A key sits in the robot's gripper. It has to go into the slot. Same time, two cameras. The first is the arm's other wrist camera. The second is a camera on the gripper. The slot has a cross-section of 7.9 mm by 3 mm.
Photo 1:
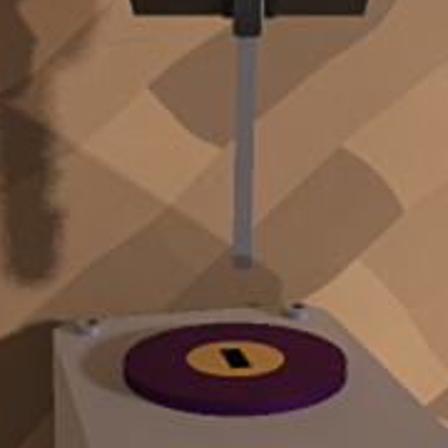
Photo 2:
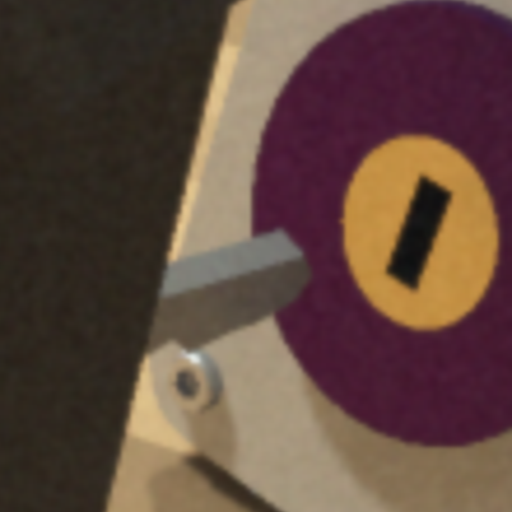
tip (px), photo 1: (241, 267)
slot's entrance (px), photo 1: (235, 358)
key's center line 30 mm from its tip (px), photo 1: (246, 50)
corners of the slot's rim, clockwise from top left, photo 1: (218, 349), (238, 347), (253, 367), (231, 369)
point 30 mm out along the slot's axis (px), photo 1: (236, 144)
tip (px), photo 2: (292, 275)
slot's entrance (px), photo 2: (418, 233)
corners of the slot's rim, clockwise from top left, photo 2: (421, 172), (453, 193), (415, 293), (384, 272)
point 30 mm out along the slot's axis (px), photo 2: (134, 341)
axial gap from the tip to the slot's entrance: 13 mm
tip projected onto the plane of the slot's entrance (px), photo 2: (407, 231)
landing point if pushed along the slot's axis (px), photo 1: (241, 357)

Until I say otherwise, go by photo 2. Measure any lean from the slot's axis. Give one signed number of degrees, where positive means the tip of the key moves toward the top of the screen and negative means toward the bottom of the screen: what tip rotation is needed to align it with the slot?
2

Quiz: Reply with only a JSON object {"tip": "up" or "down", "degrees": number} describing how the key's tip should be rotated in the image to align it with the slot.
{"tip": "up", "degrees": 2}

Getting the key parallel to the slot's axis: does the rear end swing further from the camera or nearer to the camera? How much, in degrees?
further, 2°

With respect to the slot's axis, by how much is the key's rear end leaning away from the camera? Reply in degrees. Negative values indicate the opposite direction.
-2

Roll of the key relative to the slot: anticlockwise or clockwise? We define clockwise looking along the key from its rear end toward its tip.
clockwise

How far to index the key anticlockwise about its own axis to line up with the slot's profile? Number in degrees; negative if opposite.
15

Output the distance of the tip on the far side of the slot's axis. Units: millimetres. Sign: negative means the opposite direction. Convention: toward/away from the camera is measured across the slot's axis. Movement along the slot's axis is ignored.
1

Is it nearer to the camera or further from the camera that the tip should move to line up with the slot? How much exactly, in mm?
nearer, 1 mm

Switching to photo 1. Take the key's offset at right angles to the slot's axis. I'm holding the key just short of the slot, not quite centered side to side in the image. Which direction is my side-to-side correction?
Leftward.
